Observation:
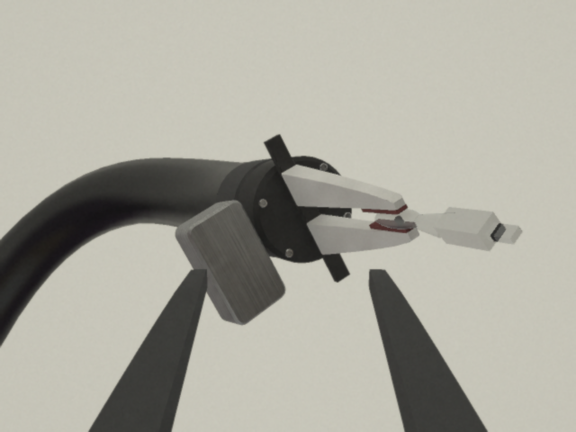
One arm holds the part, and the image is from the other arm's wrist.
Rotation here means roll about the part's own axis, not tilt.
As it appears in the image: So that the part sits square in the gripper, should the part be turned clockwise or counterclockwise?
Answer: Clockwise
